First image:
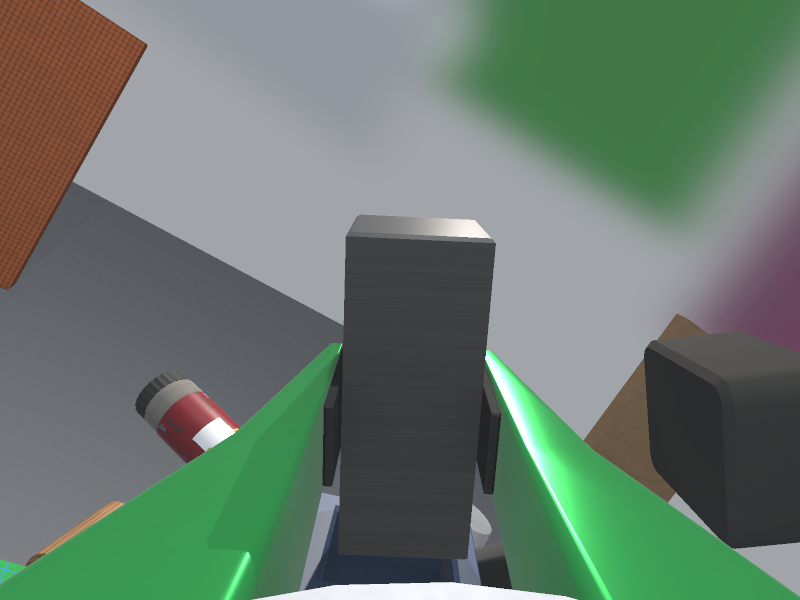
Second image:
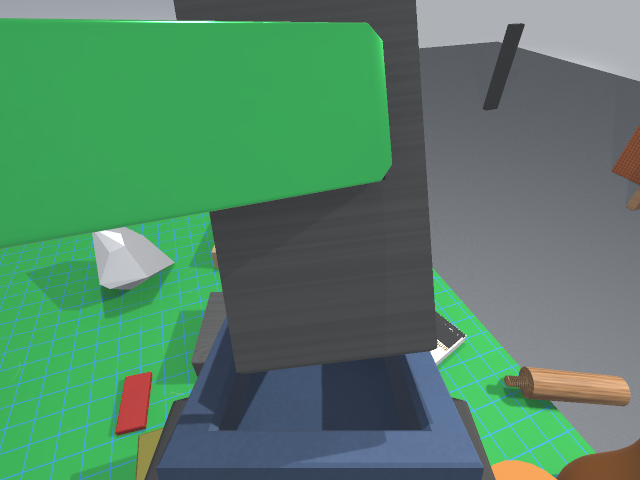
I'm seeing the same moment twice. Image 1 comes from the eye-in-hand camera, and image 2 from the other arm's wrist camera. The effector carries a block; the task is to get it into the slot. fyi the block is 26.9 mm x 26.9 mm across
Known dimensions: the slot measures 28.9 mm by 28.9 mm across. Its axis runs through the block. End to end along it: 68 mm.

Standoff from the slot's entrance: 7.4 mm
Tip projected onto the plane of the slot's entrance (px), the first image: [395, 548]
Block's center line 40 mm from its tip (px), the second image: [302, 76]
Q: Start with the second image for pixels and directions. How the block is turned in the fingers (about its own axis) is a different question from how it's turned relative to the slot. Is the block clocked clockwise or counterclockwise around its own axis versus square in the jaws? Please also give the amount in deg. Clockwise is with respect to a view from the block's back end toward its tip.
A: Counterclockwise, 1°
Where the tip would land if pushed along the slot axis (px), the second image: [331, 360]
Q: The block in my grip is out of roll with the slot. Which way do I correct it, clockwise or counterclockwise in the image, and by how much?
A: Clockwise, by 2°.
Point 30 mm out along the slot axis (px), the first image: [422, 430]
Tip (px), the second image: [331, 324]
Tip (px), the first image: [402, 519]
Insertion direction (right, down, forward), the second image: [0.00, 0.94, 0.34]
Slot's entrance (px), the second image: [320, 357]
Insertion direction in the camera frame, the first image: [-0.22, 0.96, 0.15]
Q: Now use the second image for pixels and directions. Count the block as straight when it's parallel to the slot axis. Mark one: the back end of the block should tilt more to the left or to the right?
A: right
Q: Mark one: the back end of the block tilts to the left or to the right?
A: left
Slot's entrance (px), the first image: [392, 552]
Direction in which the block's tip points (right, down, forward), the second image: [0.11, 0.98, 0.17]
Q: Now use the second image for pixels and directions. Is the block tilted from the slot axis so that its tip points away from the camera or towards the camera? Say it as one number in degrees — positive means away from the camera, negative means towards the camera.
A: -10
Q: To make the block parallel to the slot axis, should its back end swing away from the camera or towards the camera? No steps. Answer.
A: Towards
